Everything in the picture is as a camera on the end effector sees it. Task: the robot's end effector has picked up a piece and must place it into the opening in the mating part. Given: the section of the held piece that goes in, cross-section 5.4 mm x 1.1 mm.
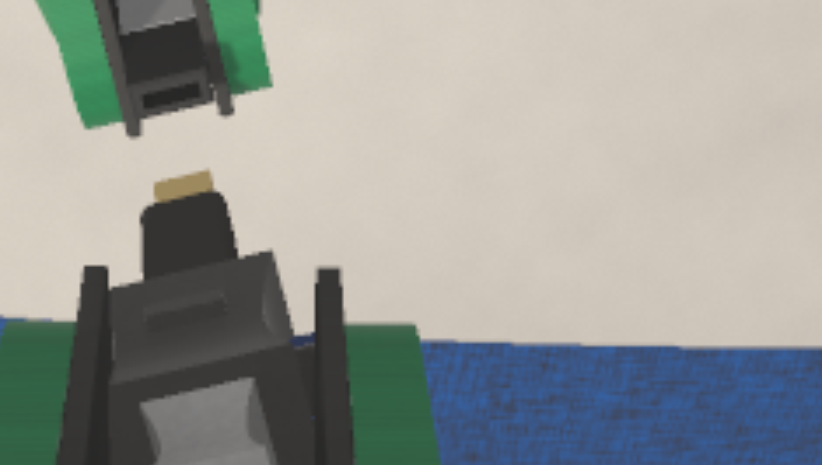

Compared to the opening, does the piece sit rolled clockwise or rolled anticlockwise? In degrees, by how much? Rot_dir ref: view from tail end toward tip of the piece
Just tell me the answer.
anticlockwise, 1°
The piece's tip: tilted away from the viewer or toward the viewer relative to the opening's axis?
away
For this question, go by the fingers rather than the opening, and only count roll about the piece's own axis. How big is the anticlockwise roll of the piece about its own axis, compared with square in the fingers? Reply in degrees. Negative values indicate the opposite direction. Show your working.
Across its tip, its midline runs from (155, 187) to (211, 174)
Square in the fingers, that would run from (154, 181) to (211, 180)
So it's rolled about 13° anticlockwise
Final answer: 13
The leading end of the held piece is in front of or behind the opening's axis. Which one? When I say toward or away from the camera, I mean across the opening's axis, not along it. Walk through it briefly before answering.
Tip at (183, 180), opening at (171, 95)
Gap along the axis ≈ 20.6 mm
Pushed straight in, it lands at (167, 81)
Its miss has a component of 15.0 px toward the viewer
Scale that way ≈ 8.5 px/mm
Offset = 15.0 / 8.5 = 1.8 mm
Final answer: in front
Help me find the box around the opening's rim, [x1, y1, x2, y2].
[140, 81, 201, 109]
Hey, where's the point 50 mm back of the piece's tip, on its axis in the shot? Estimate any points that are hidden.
(209, 437)
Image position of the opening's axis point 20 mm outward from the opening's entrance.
(186, 193)
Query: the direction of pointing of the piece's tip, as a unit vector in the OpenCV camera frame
[-0.11, -0.20, 0.97]
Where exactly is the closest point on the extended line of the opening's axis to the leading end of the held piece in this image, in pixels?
(187, 196)
